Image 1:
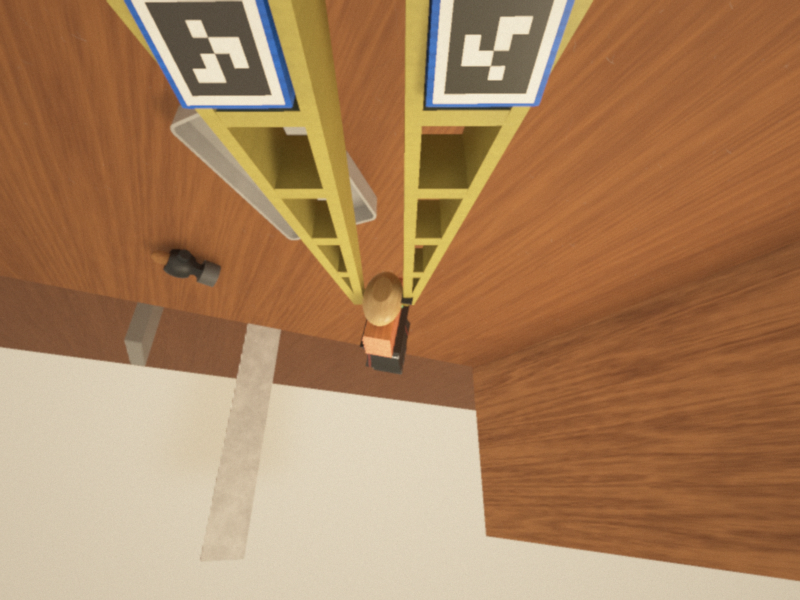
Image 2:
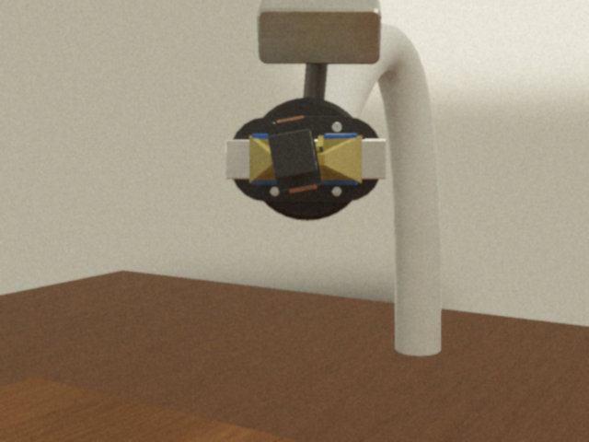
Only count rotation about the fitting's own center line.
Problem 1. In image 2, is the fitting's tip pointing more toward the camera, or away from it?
Toward
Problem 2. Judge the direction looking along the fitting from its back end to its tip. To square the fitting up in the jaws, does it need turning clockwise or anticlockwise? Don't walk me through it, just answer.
Anticlockwise
